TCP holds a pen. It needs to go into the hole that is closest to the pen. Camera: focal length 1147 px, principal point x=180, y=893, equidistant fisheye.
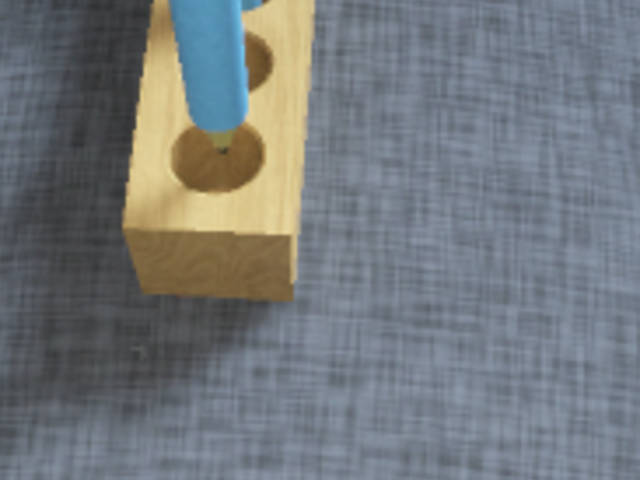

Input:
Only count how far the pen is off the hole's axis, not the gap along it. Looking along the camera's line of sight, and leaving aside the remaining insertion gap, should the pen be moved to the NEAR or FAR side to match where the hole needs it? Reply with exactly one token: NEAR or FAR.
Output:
FAR

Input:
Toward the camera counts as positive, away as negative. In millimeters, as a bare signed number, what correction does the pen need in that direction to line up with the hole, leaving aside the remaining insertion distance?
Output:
-1.5

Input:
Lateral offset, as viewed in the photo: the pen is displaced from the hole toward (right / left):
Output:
Right

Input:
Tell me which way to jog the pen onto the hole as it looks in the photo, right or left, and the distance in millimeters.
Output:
Left, 1.3 millimeters

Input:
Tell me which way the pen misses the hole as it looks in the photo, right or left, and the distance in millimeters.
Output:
Right, 1.3 millimeters
